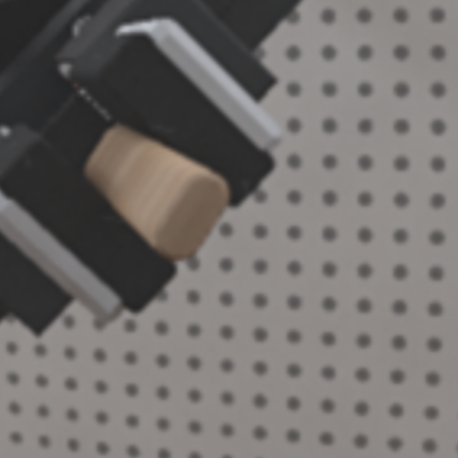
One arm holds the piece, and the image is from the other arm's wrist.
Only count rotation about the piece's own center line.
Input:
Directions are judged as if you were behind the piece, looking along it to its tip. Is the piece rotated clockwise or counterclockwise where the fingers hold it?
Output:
clockwise

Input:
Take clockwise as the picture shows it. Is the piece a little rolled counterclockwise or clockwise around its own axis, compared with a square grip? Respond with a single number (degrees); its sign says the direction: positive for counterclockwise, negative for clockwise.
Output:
10.7
